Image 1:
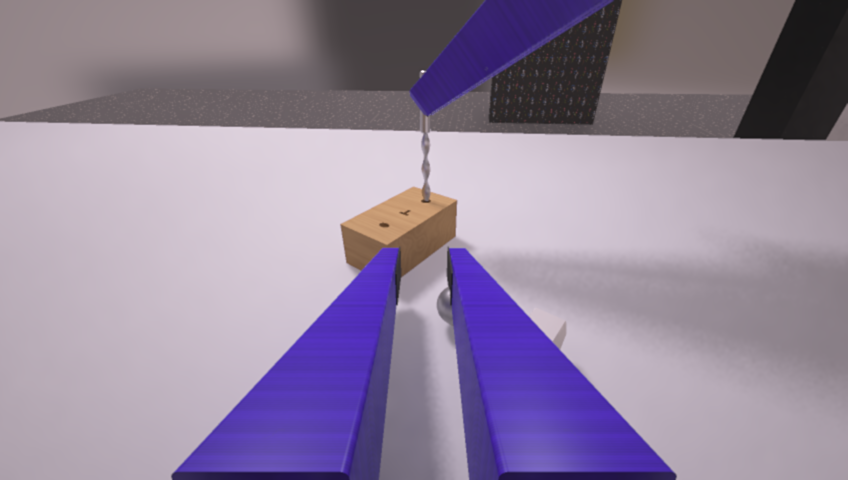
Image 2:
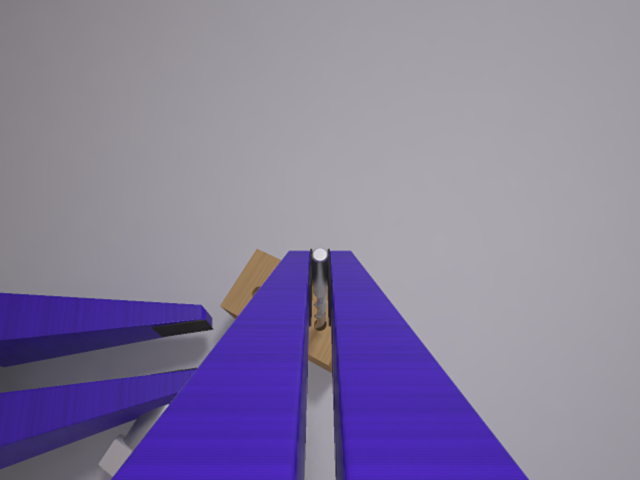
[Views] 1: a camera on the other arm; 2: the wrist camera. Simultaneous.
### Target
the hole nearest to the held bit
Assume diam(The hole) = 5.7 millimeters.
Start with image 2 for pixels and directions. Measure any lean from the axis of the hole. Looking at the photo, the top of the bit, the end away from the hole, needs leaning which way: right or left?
left
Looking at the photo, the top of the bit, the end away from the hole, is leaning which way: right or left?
right
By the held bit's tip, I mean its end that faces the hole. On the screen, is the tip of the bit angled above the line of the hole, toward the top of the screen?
No
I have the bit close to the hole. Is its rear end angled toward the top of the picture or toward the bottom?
Top
